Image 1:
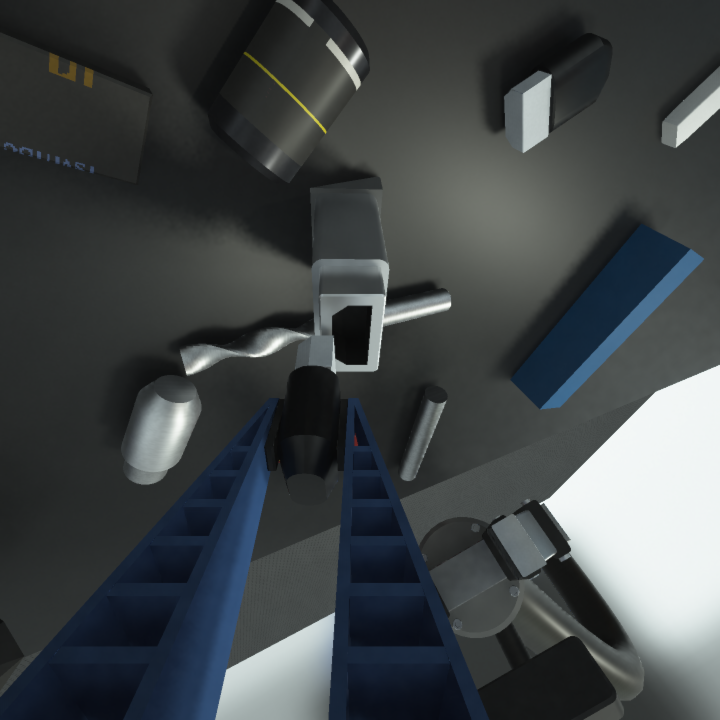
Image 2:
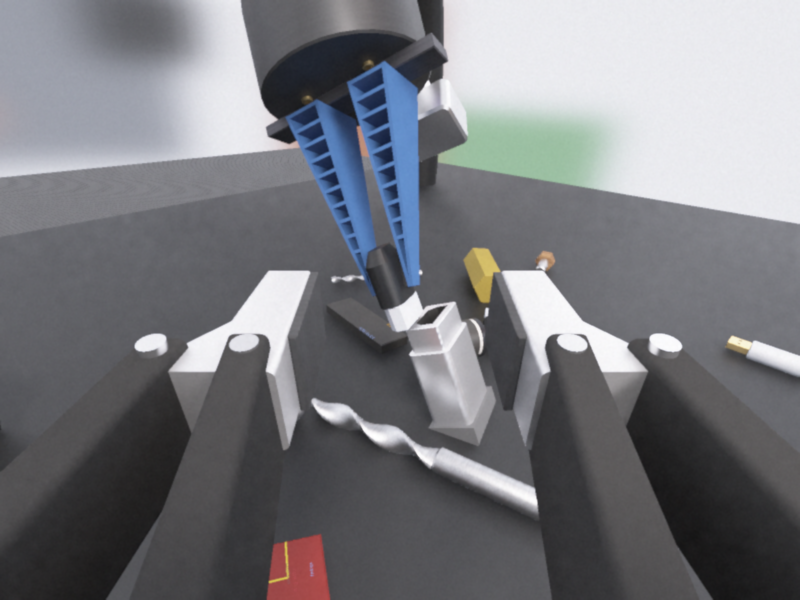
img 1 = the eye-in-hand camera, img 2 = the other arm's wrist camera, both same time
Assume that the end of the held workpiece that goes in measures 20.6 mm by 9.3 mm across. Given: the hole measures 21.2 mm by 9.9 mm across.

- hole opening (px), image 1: (351, 337)
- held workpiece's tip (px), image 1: (318, 363)
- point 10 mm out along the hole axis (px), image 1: (352, 365)
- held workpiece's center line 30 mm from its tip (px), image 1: (309, 460)
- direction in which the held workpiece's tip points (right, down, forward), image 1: [-0.01, -0.71, 0.71]
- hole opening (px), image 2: (431, 315)
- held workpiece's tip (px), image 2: (407, 322)
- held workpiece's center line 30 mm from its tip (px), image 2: (384, 262)
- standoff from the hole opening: 1.4 mm
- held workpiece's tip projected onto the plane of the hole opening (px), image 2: (408, 325)
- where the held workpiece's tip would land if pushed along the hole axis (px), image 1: (318, 359)
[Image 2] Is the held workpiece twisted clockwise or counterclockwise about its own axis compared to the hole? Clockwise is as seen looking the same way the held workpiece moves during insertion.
counterclockwise
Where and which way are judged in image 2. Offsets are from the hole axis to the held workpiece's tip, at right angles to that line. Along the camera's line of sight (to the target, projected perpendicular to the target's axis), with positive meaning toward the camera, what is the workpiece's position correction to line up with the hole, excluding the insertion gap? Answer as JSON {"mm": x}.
{"mm": -3.1}
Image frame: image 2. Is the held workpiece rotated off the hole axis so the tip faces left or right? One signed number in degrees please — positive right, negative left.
1
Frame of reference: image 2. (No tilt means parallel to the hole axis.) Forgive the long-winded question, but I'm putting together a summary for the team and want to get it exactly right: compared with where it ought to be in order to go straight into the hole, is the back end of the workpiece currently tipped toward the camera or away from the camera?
Away
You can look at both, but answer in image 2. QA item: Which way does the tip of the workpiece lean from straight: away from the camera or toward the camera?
The tip leans 2° toward the camera.
